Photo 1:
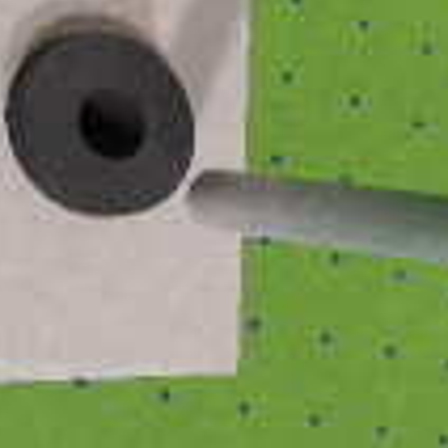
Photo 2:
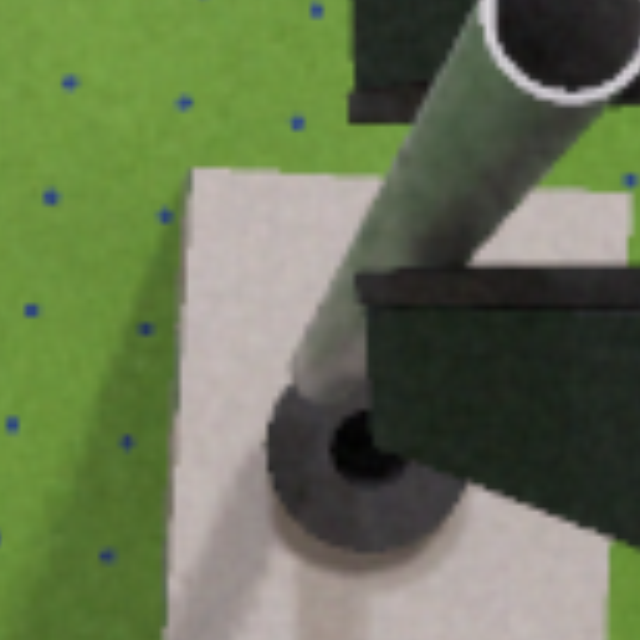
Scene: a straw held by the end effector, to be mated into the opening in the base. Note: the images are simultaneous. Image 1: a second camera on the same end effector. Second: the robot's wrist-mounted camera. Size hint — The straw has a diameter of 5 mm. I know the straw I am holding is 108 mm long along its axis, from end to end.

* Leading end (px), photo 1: [214, 199]
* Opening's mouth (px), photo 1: [112, 123]
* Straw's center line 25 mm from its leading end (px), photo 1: [428, 226]
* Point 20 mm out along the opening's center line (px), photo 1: [273, 99]
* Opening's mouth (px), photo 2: [370, 449]
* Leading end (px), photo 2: [325, 368]
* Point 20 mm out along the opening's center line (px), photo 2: [396, 478]
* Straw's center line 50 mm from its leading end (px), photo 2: [388, 276]
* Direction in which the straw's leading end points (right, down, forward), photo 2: [-0.11, 0.13, 0.99]
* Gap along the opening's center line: 7.6 mm
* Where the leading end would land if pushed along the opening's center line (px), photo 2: [318, 361]
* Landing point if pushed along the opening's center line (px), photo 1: [156, 205]
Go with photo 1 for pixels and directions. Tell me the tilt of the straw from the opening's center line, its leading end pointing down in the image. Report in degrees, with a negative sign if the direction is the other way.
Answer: -9
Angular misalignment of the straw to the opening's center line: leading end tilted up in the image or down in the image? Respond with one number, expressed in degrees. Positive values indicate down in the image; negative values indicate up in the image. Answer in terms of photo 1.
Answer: -9
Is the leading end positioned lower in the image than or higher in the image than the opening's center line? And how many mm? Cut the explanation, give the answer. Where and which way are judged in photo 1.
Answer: Lower, 7.0 mm
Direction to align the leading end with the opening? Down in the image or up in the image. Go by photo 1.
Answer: Up
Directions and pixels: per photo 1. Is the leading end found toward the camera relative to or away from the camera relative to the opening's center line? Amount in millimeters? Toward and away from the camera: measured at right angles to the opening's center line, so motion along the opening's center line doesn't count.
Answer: Away, 2.3 mm
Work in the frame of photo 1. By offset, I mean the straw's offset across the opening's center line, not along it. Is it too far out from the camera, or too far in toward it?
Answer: Too far out from the camera, 2.3 mm.
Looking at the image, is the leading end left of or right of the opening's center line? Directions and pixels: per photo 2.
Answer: Left
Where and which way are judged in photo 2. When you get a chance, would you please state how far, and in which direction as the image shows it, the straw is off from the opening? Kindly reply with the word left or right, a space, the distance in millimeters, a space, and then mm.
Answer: left 3.7 mm
